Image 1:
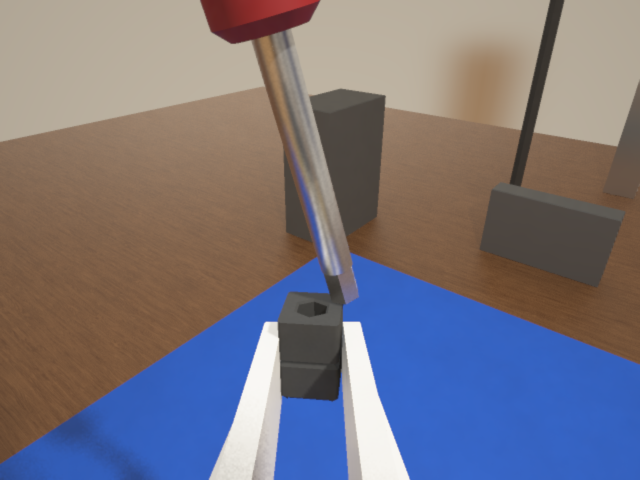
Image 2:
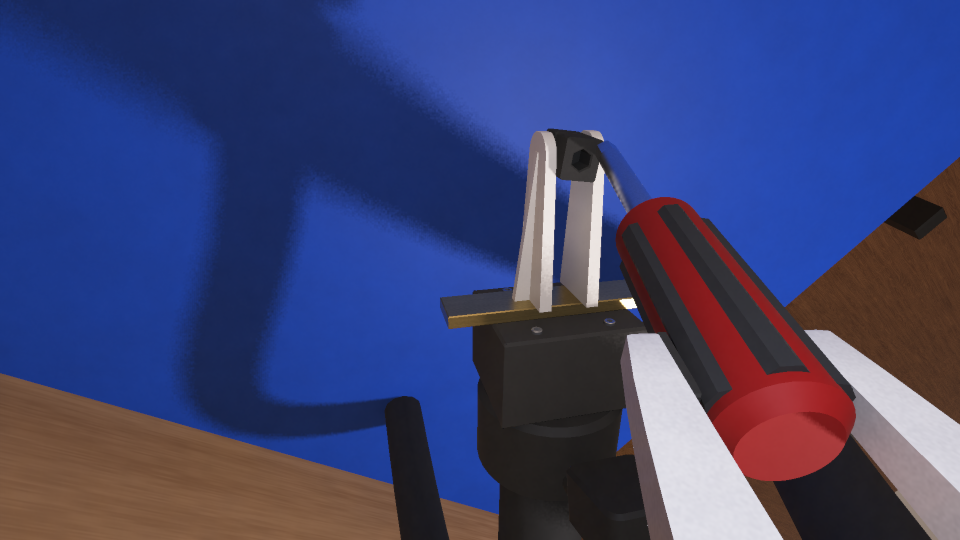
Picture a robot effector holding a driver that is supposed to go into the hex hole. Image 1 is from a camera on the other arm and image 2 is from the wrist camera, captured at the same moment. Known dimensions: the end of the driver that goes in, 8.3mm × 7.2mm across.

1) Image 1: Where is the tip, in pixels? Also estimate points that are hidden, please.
[345, 296]

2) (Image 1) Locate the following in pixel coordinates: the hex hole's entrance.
[312, 307]

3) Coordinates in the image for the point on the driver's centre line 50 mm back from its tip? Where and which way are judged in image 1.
[293, 114]

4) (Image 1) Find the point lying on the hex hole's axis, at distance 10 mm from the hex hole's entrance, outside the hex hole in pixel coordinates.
[311, 272]

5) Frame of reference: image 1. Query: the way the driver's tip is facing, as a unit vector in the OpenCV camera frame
[0.25, 0.84, 0.47]

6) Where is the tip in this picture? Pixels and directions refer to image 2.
[605, 150]

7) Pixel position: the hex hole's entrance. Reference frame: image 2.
[581, 160]

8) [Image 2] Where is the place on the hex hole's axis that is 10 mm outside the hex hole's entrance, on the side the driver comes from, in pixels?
[593, 165]

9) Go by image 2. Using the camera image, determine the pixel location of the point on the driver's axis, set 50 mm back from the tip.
[638, 204]

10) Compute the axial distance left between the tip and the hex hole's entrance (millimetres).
1.1 mm

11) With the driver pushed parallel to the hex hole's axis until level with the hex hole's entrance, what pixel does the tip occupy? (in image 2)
[603, 149]

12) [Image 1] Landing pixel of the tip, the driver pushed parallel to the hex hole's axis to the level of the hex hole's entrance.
[345, 300]

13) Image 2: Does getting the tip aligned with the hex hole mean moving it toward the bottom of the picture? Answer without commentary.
Yes

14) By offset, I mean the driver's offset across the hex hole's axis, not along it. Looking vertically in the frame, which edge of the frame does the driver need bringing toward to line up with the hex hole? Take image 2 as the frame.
The bottom edge

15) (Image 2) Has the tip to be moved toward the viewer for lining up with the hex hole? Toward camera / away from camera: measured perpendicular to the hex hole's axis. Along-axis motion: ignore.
Yes

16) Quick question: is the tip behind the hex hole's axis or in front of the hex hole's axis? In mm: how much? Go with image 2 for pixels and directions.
Behind, 6.8 mm

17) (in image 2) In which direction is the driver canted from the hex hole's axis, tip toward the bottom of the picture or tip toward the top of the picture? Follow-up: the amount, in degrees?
Up, 13°

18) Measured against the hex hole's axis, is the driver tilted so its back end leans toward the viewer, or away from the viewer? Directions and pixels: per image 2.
Toward

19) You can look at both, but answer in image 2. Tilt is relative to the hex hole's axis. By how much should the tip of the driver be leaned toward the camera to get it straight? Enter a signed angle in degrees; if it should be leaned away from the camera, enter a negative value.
10°

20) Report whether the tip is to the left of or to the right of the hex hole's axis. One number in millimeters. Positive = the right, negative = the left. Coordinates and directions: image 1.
8.8

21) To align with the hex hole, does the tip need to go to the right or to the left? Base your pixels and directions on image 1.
Left

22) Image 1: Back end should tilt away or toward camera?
away

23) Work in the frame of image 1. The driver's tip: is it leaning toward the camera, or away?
away
